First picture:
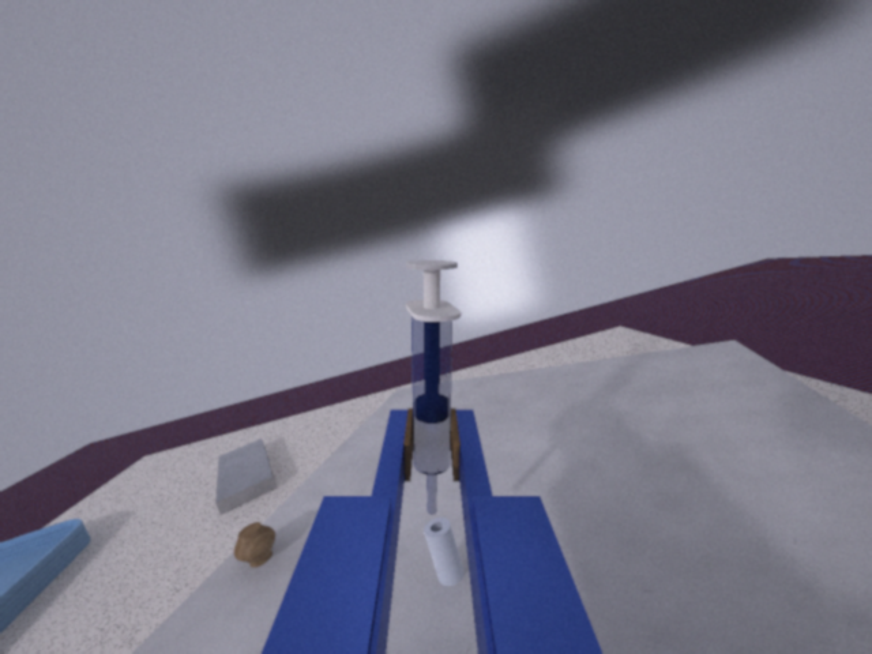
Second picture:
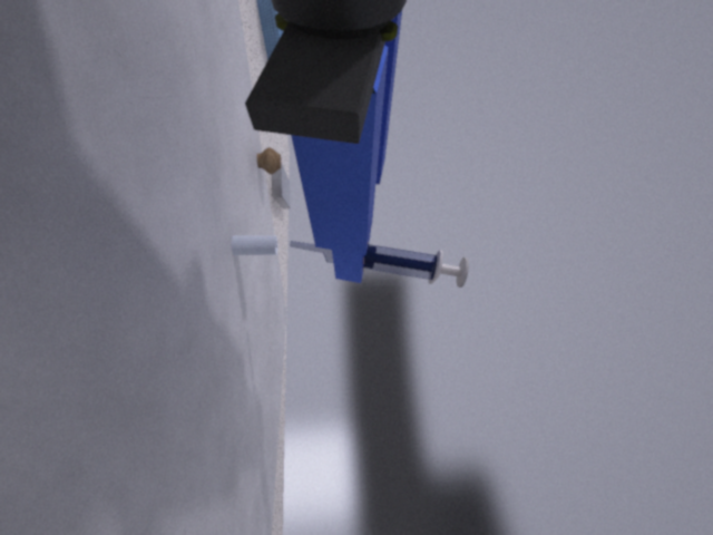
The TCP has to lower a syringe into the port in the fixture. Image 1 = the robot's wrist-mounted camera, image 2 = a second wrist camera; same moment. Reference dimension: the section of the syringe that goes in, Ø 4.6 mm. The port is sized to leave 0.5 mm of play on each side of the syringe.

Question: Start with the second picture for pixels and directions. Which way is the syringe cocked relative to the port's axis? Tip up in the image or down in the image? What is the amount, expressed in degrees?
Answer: up, 10°
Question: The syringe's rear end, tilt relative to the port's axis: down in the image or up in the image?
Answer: down
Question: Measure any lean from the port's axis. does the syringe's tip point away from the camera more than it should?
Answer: yes
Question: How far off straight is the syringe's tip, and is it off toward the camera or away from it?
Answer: 13°, away from the camera
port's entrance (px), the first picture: (437, 526)
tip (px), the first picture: (431, 511)
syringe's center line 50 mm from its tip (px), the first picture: (431, 400)
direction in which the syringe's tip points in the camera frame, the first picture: [0.00, 0.96, 0.29]
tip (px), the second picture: (290, 243)
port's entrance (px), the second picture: (276, 245)
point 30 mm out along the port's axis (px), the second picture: (327, 244)
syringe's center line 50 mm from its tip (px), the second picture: (375, 257)
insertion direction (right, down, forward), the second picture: [-0.99, 0.02, -0.11]
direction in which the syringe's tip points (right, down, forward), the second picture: [-0.98, -0.17, 0.09]
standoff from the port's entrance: 8.4 mm
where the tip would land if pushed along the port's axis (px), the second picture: (276, 244)
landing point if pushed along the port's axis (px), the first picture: (437, 529)
